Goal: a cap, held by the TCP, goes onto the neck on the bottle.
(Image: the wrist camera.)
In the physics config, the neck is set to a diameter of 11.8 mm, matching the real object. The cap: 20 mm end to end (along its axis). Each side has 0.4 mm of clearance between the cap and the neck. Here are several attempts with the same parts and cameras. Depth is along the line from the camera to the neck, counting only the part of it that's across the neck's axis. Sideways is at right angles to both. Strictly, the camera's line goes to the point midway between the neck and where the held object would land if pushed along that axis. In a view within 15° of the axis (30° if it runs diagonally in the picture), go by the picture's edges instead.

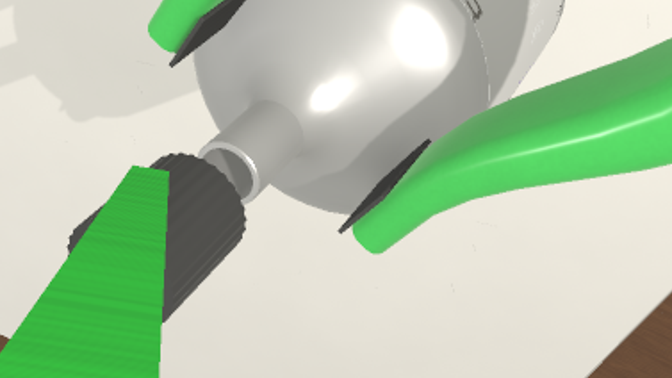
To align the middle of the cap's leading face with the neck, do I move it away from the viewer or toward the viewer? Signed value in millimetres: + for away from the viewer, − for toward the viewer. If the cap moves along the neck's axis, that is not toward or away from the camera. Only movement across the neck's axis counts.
0.0

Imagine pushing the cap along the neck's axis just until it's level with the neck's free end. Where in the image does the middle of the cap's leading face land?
(226, 174)

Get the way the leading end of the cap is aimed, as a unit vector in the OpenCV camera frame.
[0.44, -0.47, 0.77]

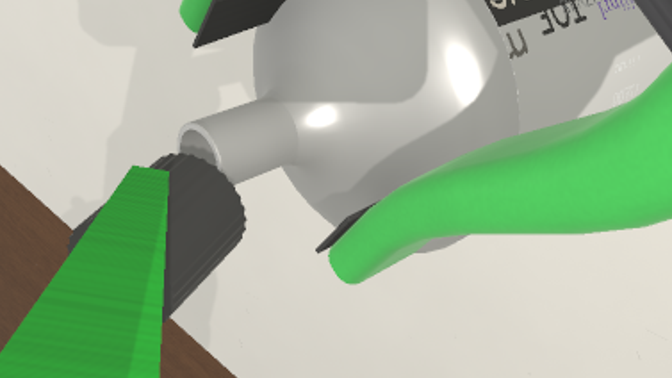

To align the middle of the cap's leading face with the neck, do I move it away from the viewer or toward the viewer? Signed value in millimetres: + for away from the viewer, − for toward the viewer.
+0.1

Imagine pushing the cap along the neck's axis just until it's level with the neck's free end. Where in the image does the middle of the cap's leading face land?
(213, 196)

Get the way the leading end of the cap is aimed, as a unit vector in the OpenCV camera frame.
[0.44, -0.47, 0.77]

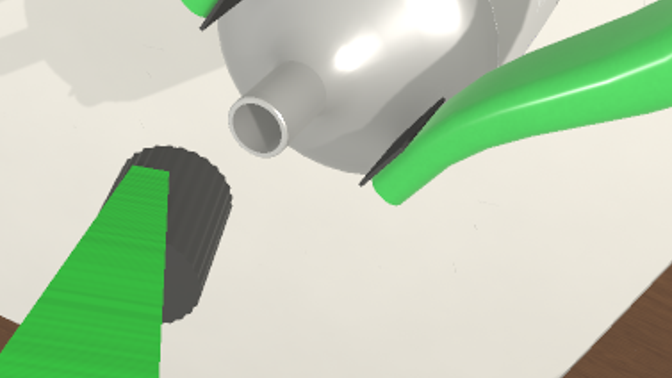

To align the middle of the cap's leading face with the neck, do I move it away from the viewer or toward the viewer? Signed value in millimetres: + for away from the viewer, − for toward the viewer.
-0.8

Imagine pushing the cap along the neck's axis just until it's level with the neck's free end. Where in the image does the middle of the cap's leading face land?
(249, 124)

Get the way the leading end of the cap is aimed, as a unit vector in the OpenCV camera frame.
[0.15, -0.59, 0.79]

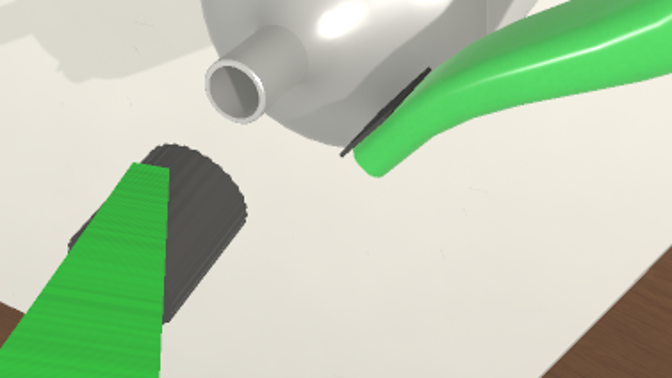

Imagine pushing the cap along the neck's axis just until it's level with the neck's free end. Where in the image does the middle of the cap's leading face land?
(261, 130)

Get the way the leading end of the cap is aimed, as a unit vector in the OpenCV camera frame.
[0.47, -0.64, 0.61]

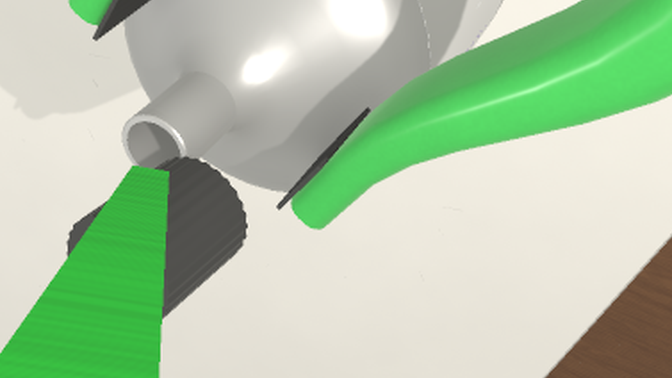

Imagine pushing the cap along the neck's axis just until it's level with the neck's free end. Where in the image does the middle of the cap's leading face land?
(202, 205)

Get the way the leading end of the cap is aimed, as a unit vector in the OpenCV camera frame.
[0.48, -0.41, 0.78]

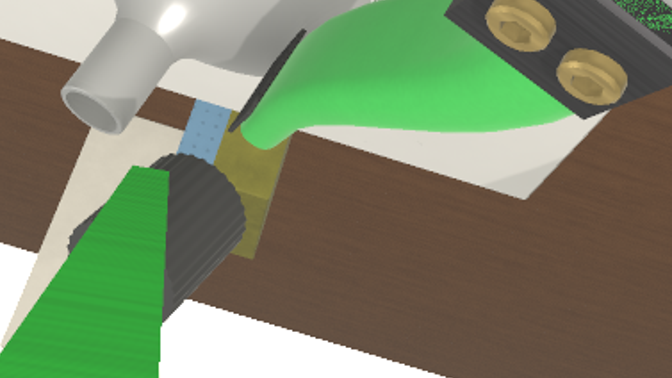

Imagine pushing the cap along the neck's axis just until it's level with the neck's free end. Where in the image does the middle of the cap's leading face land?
(216, 171)

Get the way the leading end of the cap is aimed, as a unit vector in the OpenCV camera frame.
[0.44, -0.47, 0.77]
